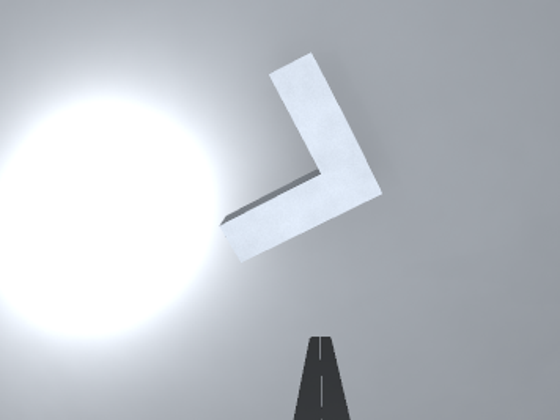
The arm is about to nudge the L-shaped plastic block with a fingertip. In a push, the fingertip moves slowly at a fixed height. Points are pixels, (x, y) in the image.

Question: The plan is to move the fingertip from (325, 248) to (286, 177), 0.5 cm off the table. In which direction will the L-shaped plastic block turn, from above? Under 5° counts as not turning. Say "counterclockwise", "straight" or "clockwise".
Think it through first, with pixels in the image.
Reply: In the image, it goes mostly up.
The center of mass is at (306, 168).
The push's line passes left of the center of mass.
Pushing up, left of the center of mass, turns it clockwise.
Answer: clockwise
